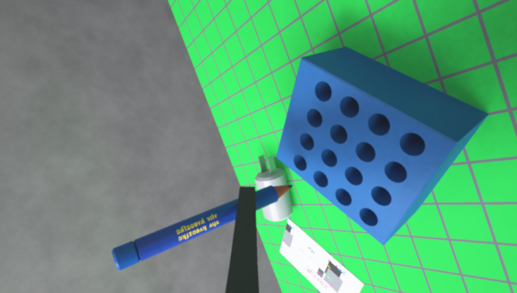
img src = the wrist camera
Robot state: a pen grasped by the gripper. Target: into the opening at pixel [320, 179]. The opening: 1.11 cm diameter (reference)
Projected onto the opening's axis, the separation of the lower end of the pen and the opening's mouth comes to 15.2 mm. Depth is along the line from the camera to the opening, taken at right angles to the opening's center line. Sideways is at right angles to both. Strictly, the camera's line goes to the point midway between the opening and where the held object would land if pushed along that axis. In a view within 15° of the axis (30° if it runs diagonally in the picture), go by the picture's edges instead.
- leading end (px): (292, 185)
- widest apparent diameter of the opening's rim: 18 px
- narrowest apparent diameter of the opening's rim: 12 px
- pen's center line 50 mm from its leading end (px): (217, 216)
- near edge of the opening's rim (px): (326, 175)
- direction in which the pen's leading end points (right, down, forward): [0.84, -0.27, 0.47]
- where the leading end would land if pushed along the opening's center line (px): (308, 175)
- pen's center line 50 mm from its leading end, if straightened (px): (226, 225)
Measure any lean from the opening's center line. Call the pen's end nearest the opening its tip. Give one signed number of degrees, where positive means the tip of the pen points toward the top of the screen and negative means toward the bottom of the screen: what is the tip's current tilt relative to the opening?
-7
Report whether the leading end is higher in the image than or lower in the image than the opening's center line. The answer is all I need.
higher
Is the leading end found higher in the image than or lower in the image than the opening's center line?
higher
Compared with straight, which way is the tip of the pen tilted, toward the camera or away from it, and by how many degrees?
Toward the camera, 6°
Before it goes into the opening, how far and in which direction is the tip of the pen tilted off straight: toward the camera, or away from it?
6° toward the camera
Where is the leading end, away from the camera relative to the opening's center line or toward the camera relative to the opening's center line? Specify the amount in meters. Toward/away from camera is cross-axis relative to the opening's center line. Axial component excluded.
away, 0.008 m
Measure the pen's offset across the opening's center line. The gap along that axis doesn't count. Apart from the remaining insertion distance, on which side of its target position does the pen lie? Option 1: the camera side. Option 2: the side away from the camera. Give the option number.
2
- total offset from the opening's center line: 0.010 m
